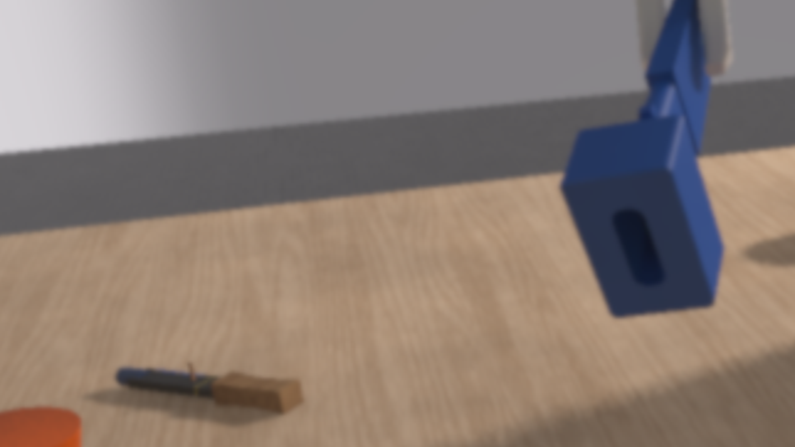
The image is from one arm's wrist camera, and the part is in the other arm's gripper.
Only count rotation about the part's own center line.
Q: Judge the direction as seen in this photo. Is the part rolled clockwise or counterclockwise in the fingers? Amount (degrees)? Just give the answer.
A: counterclockwise, 9 deg
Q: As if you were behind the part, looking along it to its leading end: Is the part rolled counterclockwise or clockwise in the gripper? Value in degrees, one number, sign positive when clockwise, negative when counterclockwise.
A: 9
